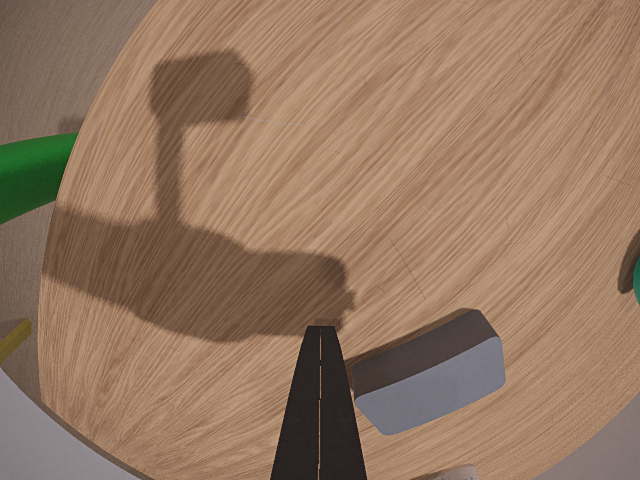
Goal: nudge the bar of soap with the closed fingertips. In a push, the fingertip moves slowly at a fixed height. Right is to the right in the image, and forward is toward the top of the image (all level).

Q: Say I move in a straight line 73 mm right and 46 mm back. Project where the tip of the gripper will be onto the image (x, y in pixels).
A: [436, 381]

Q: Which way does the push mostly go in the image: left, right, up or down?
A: right

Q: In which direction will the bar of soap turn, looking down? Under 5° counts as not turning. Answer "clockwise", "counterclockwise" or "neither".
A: neither

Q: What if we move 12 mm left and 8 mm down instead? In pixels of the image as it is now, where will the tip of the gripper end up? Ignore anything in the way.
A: [299, 322]

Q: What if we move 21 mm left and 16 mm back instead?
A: [282, 354]

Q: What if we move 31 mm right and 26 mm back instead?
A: [376, 365]
